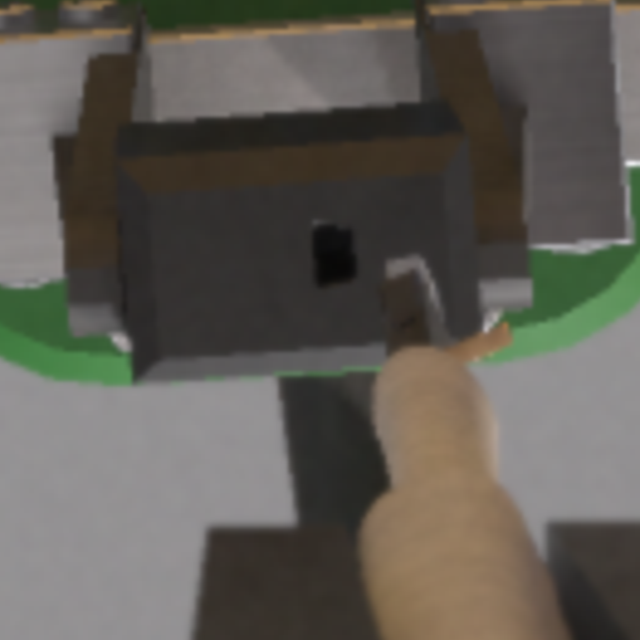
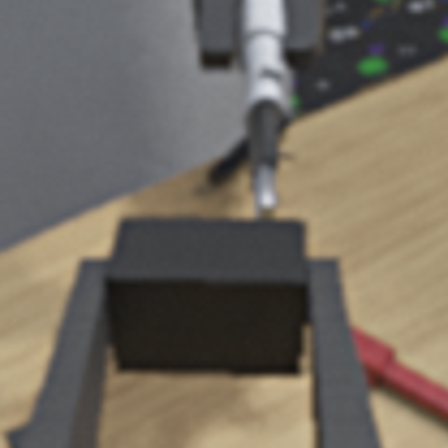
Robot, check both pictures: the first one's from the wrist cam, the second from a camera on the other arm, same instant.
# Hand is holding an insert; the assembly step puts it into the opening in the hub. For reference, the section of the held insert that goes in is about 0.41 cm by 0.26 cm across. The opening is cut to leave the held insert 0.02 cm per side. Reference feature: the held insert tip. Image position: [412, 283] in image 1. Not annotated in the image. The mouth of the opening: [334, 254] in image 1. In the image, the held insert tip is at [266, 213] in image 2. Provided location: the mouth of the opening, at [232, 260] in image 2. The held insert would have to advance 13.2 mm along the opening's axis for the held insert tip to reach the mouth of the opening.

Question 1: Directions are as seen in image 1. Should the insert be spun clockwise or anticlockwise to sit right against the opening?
clockwise
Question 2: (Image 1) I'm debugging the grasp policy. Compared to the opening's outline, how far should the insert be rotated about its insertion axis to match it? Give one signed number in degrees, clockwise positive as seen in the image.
20°
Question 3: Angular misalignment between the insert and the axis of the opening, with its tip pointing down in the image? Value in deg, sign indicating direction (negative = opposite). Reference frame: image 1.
-2
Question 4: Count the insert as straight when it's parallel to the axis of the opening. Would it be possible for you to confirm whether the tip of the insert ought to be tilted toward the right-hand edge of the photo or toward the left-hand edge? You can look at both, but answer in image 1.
It ought to be tilted toward the left-hand edge.
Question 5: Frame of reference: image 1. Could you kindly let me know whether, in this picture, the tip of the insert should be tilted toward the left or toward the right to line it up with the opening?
The tip should be tilted toward the left.
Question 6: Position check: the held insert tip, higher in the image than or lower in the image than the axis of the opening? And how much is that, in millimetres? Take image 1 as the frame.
1 mm higher
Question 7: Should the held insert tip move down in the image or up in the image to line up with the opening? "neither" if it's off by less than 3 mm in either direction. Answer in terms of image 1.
neither
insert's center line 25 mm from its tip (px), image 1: [432, 402]
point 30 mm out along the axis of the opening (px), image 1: [367, 368]
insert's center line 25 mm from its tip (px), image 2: [263, 128]
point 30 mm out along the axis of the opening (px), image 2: [243, 151]
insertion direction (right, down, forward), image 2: [-0.04, 0.63, -0.78]
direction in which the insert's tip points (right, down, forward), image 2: [0.01, 0.65, -0.76]
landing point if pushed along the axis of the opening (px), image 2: [263, 265]
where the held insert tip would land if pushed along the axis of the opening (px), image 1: [395, 239]
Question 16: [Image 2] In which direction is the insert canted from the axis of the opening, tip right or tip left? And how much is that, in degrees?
3° right
